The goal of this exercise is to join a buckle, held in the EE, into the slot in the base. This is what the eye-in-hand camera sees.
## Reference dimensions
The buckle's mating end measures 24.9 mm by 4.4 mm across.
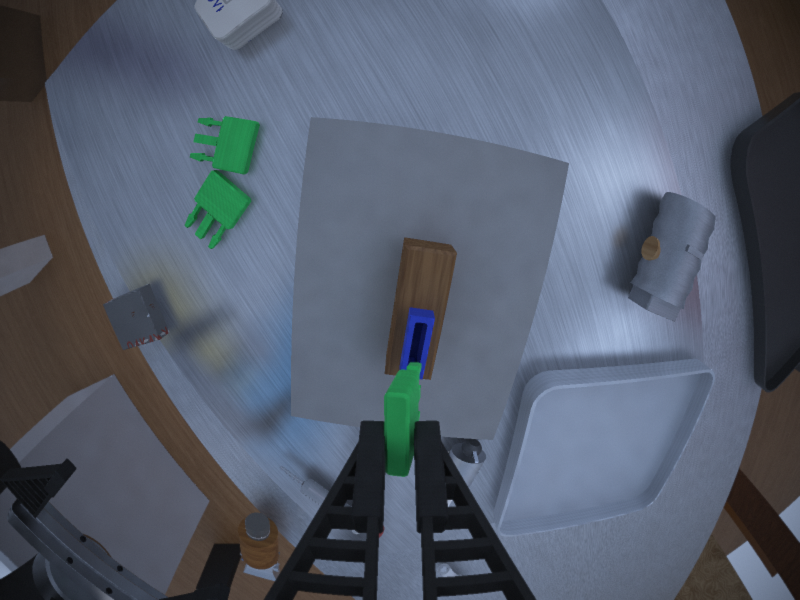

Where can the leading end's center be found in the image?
[415, 390]
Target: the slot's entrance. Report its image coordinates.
[416, 349]
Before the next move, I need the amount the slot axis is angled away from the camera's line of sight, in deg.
27°
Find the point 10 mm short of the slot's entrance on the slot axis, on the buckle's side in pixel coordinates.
[417, 360]
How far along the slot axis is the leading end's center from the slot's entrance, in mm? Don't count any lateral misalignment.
28.2 mm
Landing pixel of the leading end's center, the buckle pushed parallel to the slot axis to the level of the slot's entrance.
[413, 355]
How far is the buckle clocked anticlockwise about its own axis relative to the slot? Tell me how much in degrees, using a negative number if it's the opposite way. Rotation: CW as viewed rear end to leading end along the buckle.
9
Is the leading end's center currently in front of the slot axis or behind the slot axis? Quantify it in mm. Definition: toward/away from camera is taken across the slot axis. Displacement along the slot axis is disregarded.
Behind, 2.9 mm
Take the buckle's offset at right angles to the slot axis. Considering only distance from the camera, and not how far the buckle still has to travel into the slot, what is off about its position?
It is too far from the camera
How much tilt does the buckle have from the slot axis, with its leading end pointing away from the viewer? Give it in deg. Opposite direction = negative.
11
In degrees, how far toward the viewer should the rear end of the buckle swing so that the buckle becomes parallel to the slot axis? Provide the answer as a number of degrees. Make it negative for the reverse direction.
-11
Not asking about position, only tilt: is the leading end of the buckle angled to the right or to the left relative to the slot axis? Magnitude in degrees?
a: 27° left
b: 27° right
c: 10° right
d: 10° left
c
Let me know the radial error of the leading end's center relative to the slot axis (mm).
3.4 mm
